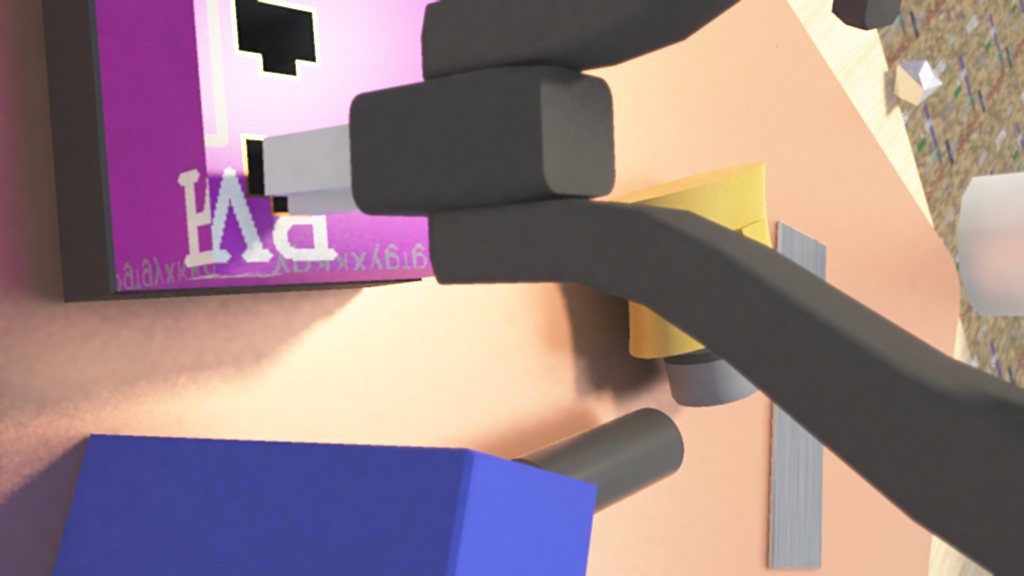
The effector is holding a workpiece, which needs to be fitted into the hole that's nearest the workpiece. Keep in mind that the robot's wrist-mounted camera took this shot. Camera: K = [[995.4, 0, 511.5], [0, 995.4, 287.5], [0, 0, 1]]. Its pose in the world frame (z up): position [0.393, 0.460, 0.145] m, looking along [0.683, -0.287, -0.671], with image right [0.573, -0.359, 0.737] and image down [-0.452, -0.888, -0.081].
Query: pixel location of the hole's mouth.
(287, 168)

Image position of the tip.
(301, 169)

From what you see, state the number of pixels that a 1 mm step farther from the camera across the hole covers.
6.4

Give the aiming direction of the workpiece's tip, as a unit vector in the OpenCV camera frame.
[-0.80, 0.02, 0.60]

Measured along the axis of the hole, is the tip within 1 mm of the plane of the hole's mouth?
No

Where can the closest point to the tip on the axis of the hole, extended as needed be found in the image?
(323, 158)

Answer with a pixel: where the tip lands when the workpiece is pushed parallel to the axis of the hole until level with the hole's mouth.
(266, 178)

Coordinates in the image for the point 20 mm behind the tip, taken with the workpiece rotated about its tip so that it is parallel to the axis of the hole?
(414, 138)

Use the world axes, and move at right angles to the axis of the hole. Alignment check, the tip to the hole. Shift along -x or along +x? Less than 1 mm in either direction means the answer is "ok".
+x

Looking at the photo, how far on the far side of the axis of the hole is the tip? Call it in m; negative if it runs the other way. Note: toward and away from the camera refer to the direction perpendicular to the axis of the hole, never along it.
-0.0036

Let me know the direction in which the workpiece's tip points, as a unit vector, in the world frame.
[-0.05, 0.10, -0.99]

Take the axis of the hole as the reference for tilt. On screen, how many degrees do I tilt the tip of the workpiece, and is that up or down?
5°, down

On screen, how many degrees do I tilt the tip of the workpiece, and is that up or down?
5°, down

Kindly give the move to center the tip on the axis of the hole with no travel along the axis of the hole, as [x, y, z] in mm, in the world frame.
[3.6, -0.1, 0.0]

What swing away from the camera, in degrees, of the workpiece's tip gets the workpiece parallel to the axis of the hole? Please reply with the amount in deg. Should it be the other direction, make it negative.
4

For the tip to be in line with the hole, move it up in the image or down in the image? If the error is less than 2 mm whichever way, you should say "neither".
neither

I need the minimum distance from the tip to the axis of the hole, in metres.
0.0036
